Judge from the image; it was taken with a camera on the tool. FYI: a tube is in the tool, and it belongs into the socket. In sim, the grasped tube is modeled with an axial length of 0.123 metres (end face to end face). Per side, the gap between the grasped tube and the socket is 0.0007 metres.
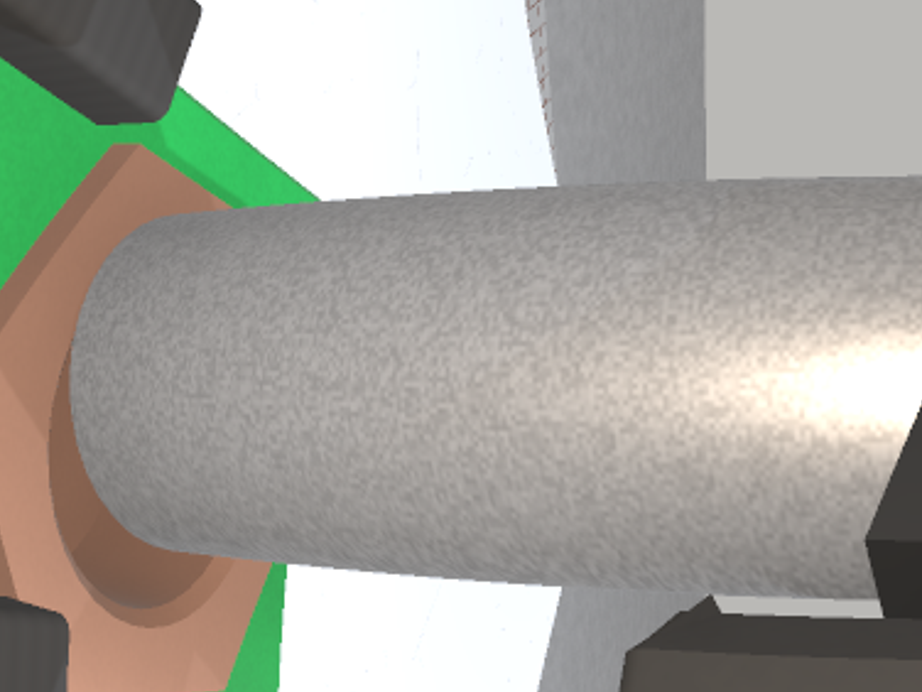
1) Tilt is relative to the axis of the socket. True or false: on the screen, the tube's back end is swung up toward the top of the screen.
True
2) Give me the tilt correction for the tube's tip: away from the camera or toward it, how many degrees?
Toward the camera, 6°
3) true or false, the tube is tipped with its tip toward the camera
false
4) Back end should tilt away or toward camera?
away
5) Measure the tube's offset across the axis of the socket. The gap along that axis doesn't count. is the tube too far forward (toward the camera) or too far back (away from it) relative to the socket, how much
too far forward, 1.6 mm
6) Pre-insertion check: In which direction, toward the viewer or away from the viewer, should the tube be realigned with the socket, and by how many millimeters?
Away from the viewer, 1.6 mm
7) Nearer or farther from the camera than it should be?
nearer
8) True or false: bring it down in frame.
True
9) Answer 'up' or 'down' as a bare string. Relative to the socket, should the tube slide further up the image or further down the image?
down
